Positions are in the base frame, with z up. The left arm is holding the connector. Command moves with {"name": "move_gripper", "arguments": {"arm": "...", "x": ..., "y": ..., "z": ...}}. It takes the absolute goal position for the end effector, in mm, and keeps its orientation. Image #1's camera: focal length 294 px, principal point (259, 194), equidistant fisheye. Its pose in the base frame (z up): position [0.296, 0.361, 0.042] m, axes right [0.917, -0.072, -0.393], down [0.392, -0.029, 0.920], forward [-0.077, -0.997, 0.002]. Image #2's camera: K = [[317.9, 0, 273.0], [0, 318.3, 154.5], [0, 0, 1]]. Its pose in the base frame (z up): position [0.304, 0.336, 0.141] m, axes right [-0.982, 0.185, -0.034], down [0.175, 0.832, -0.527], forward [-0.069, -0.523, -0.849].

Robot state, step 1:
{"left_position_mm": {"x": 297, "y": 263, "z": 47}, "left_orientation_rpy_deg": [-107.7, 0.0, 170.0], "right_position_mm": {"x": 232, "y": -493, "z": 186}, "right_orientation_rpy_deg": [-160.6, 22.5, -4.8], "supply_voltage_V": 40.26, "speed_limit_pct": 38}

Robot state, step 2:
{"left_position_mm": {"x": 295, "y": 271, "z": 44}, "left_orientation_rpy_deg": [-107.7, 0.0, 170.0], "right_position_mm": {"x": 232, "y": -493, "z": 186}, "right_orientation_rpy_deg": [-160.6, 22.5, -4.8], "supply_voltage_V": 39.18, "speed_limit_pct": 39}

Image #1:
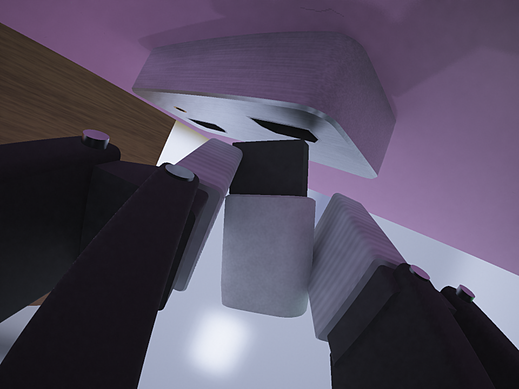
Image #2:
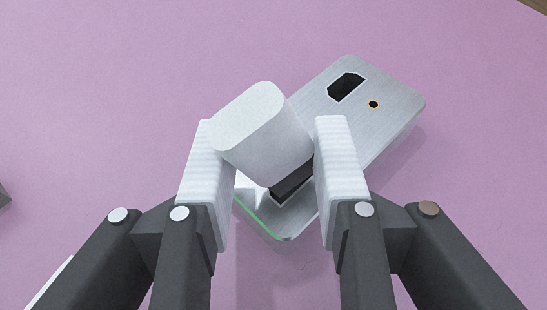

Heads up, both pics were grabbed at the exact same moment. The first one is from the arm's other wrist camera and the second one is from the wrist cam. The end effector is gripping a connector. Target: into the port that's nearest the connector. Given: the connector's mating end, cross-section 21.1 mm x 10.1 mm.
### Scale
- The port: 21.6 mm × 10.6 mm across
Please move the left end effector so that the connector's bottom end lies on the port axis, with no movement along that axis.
{"name": "move_gripper", "arguments": {"arm": "left", "x": 297, "y": 271, "z": 44}}
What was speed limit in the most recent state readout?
39%
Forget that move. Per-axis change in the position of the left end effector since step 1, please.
{"x": -2, "y": 8, "z": -3}
